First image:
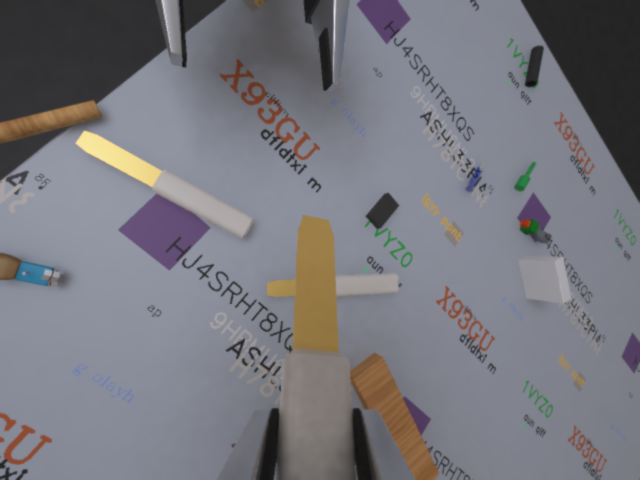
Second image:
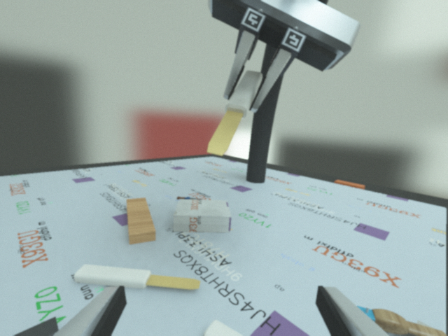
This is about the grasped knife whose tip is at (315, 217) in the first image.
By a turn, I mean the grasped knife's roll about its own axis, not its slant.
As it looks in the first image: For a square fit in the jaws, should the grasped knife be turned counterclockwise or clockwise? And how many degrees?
counterclockwise, 17°
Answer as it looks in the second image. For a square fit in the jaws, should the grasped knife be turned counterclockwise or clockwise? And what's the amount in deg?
clockwise, 17°
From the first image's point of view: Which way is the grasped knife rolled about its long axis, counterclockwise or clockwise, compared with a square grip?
clockwise
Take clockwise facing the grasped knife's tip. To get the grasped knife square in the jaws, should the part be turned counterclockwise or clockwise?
clockwise
